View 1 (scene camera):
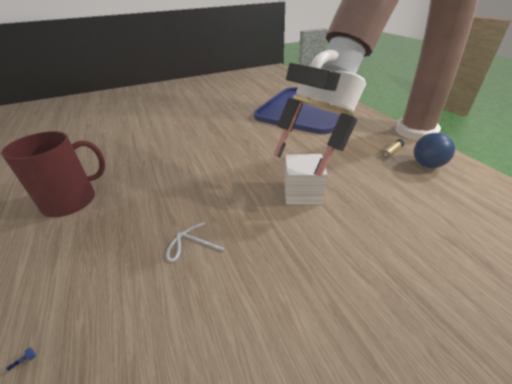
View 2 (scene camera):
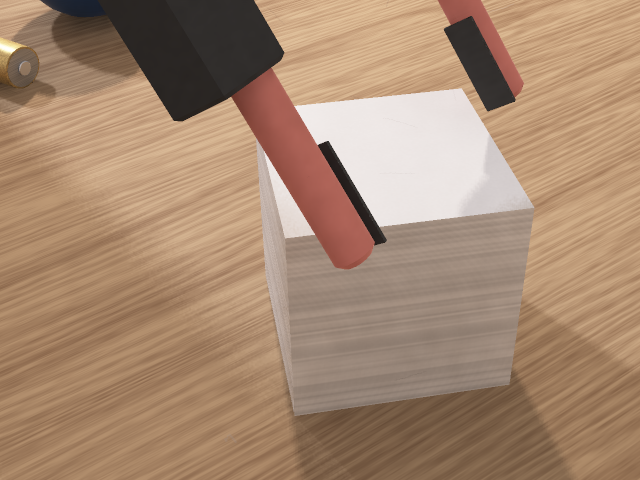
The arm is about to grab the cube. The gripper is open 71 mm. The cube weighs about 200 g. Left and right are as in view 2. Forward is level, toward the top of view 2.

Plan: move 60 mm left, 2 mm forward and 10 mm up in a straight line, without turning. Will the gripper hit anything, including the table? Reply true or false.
false
